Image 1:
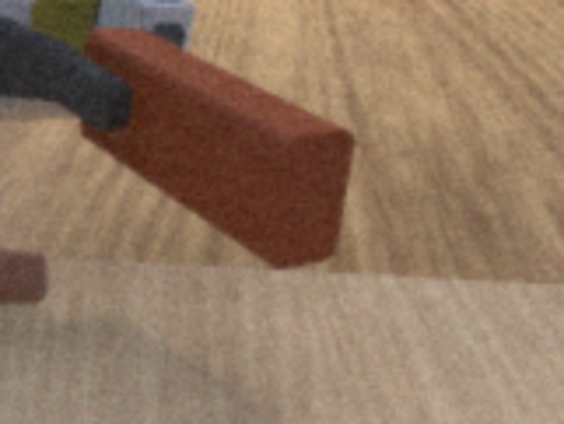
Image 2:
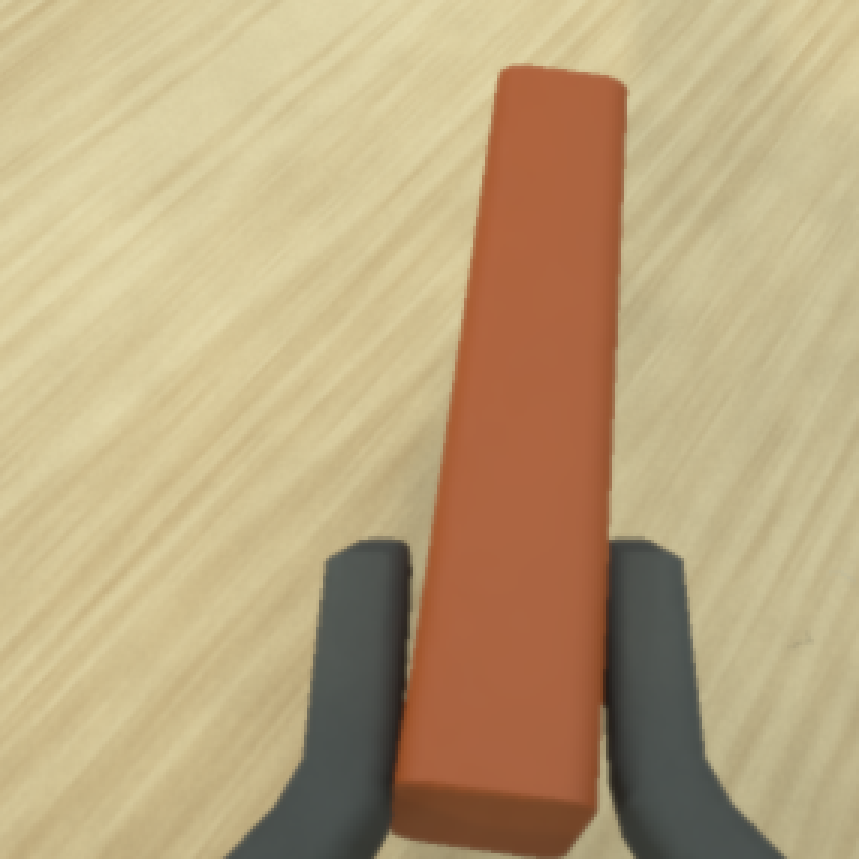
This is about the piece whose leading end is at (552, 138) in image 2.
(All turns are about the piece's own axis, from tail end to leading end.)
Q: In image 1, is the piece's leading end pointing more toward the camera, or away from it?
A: Toward
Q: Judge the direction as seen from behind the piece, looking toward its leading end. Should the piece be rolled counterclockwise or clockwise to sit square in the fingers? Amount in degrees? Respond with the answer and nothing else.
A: Counterclockwise, 5.0°
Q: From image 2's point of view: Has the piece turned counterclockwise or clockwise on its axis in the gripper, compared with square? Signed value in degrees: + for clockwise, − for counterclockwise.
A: 5.0
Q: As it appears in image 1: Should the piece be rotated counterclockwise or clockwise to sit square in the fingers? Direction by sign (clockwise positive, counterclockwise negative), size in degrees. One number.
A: 5.0
